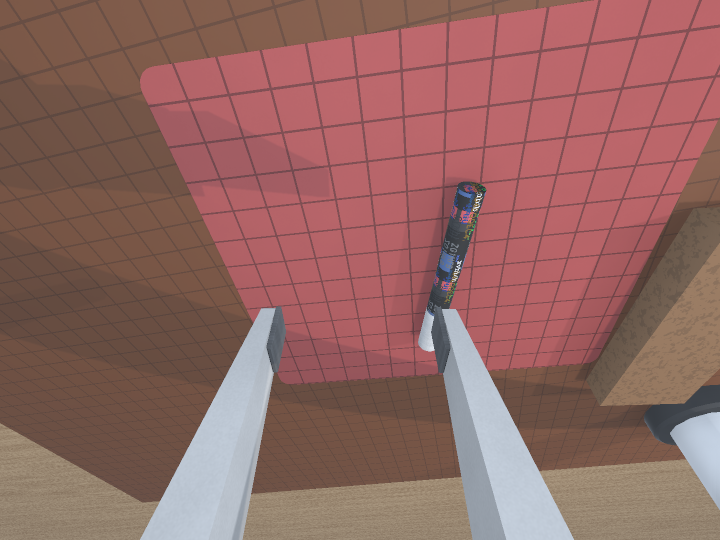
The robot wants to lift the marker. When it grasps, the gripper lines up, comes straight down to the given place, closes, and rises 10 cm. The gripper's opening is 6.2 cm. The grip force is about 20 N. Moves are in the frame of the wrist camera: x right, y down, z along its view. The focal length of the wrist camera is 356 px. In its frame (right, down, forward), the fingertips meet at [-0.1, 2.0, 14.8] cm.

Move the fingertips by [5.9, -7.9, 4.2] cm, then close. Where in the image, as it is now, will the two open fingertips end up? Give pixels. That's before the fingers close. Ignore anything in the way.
[411, 160] and [527, 160]

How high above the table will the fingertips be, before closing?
0.9 cm

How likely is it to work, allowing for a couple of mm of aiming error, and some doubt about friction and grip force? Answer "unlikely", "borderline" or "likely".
unlikely

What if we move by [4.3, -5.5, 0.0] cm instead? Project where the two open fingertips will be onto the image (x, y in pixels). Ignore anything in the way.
[387, 186] and [536, 186]

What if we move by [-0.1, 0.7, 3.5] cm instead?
[297, 322] and [418, 322]

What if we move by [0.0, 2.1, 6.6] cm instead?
[307, 338] and [410, 338]

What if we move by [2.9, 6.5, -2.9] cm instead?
[352, 523] and [537, 523]

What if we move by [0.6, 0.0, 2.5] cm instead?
[308, 312] and [435, 312]

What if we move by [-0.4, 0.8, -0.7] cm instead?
[269, 340] and [426, 341]

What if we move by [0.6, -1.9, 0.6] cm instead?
[300, 273] and [443, 273]

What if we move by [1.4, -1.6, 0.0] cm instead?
[318, 281] and [467, 282]
